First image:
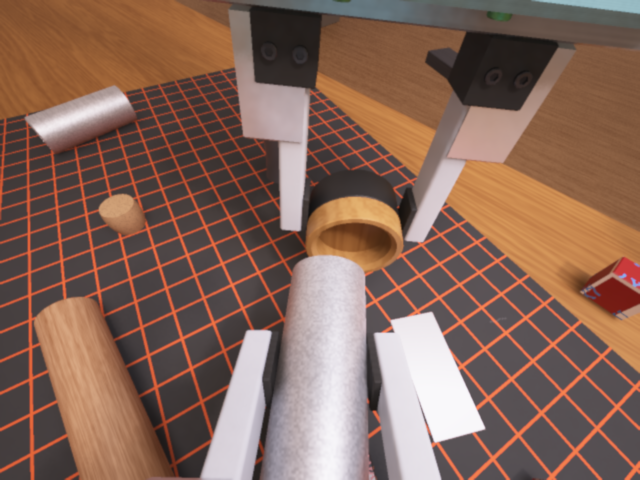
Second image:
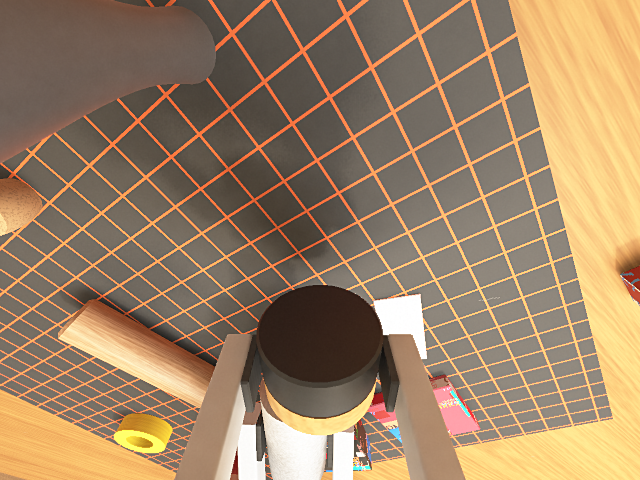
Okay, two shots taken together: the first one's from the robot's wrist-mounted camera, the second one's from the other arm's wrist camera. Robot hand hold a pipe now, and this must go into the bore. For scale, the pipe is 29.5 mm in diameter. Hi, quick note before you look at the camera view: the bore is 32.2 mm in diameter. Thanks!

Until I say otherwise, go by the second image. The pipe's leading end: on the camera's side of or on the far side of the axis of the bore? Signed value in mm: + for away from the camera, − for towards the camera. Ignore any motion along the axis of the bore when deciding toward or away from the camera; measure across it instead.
4
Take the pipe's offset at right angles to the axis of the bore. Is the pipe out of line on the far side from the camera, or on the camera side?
On the far side from the camera, 4 mm.
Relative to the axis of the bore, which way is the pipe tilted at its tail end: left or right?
Left
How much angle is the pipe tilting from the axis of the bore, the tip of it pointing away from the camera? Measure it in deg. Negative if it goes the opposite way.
1
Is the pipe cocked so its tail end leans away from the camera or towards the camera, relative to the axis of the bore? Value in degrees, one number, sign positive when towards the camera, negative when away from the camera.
1
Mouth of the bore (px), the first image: (353, 250)
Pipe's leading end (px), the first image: (328, 276)
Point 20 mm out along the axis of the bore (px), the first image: (354, 292)
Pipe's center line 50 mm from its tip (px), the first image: (318, 417)
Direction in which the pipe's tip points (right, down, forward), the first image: [0.08, -0.78, 0.62]
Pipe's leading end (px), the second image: (295, 386)
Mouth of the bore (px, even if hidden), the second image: (320, 376)
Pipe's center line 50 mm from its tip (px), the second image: (297, 444)
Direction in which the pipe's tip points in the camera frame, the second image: [0.03, -0.85, -0.52]
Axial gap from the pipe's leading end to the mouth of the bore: 12 mm
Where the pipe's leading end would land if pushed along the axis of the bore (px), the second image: (294, 368)
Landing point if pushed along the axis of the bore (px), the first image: (329, 252)
